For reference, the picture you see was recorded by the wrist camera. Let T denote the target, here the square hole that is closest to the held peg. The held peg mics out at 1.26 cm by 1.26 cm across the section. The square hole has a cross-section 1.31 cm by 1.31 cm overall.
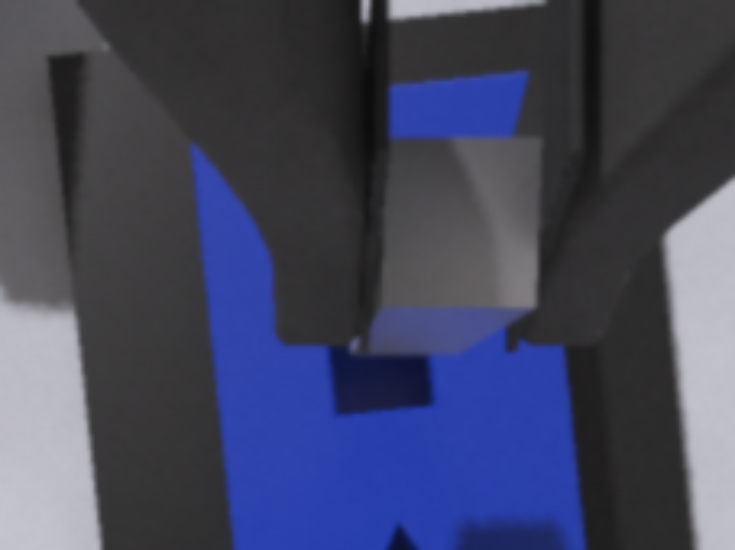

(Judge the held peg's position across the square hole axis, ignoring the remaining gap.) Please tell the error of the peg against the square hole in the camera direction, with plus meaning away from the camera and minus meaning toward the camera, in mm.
-1 mm

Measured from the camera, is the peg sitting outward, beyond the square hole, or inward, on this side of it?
Inward

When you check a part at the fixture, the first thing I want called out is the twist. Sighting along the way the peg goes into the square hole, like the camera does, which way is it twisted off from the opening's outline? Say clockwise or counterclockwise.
clockwise

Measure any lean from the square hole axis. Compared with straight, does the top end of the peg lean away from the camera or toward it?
toward

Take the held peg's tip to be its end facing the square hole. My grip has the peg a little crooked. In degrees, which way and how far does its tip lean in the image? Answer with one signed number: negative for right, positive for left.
3°

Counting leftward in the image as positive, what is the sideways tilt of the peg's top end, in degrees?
-3°

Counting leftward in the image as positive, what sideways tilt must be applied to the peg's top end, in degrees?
3°

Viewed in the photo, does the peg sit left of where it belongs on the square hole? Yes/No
No
